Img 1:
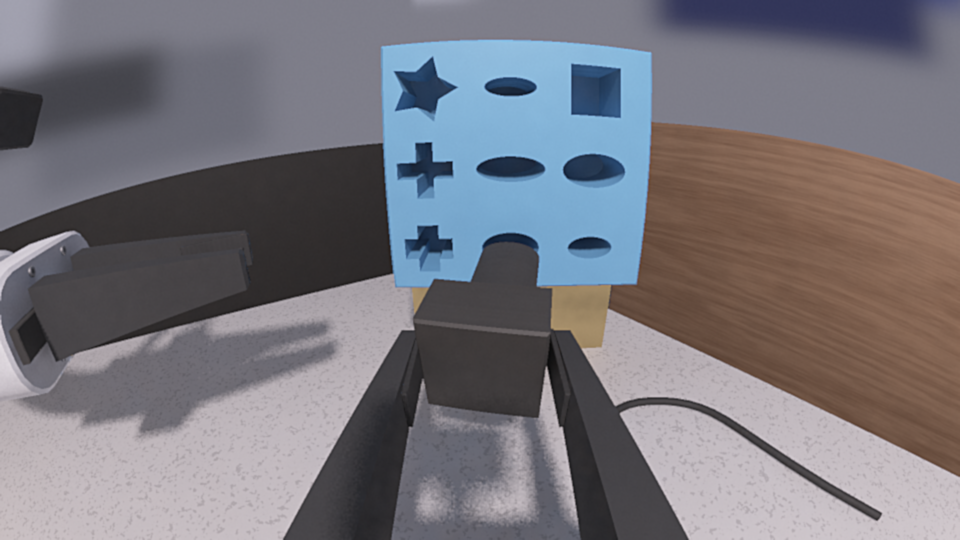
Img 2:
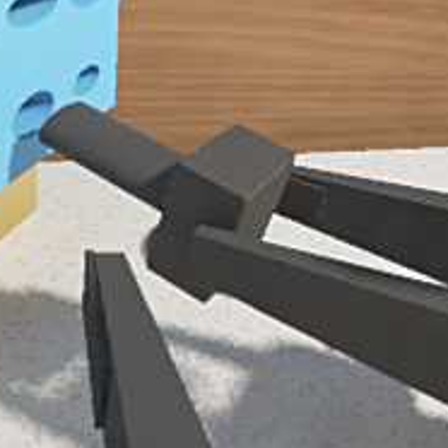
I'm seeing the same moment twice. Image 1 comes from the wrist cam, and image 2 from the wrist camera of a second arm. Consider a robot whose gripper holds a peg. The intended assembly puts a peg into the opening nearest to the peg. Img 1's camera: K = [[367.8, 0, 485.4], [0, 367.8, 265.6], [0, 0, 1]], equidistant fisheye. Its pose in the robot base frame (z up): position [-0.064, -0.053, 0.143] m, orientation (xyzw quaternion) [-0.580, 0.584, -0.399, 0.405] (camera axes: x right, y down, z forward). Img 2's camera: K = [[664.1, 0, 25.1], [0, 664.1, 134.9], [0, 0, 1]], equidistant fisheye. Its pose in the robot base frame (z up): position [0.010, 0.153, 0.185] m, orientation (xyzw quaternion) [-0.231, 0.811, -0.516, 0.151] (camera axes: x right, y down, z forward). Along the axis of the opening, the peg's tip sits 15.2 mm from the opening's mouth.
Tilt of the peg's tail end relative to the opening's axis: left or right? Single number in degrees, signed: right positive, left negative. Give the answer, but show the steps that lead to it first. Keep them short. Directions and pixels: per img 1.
Leading end at (510, 256)
50 mm back along its center line: (496, 311)
If it were straight, that would be at (517, 295)
The difference has a component of 23.5 px left
At about 2.31 px/mm, that's 23.5 / 2.31 = 10.2 mm
Its tail end leans asin(10.2 / 50) = 12° that way, so its leading end points right
Answer: -12
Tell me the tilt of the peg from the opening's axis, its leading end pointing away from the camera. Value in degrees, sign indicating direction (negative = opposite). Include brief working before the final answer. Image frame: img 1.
Leading end at (510, 256)
50 mm back along its center line: (496, 311)
If it were straight, that would be at (517, 295)
The difference has a component of 13.6 px away from the camera
At about 2.06 px/mm, that's 13.6 / 2.06 = 6.6 mm
Its tail end leans asin(6.6 / 50) = 8° that way, so its leading end points toward the camera
Answer: -8
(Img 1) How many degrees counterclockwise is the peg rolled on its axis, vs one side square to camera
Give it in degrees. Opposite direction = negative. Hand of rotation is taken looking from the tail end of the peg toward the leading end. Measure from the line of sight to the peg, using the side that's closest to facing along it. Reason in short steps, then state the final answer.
Across its leading end, its midline runs from (481, 254) to (539, 258)
Square to the camera, that would run from (482, 249) to (538, 263)
So it's rolled about 11° counterclockwise
Answer: +11
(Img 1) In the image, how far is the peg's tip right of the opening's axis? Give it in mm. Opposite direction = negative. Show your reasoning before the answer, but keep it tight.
Leading end at (510, 256), opening at (510, 247)
Gap along the axis ≈ 15.2 mm
Pushed straight in, it lands at (508, 248)
Its miss has a component of 1.8 px left
Scale that way ≈ 1.69 px/mm
Offset = 1.8 / 1.69 = 1.1 mm
Answer: -1.1
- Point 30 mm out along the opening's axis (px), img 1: (514, 265)
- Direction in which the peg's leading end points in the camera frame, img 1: [0.17, -0.50, 0.85]
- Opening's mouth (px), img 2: (34, 114)
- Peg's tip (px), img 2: (64, 122)
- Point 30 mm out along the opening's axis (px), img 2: (98, 129)
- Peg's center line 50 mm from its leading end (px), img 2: (165, 178)
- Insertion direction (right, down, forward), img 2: [-0.85, -0.22, 0.48]
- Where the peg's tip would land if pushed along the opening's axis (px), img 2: (32, 115)
